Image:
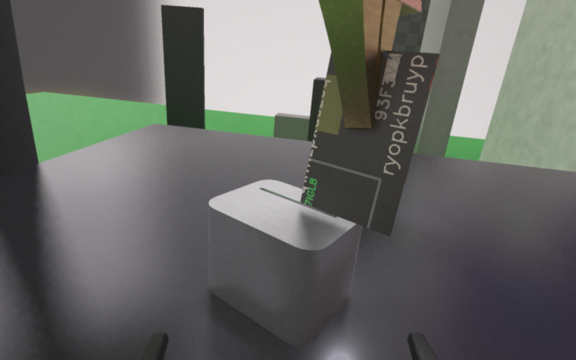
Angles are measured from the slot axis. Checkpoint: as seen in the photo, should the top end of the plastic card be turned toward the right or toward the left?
left
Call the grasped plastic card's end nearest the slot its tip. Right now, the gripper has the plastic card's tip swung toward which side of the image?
Left
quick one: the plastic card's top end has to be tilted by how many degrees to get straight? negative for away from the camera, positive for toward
+9°
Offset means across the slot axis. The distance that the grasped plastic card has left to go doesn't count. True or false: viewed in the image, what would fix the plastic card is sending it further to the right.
False
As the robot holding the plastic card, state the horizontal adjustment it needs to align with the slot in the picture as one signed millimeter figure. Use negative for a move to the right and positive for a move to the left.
+26.8 mm
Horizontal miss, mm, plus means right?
26.8 mm
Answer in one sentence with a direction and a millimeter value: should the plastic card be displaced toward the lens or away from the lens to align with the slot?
It should be displaced 19.9 mm away from the lens.
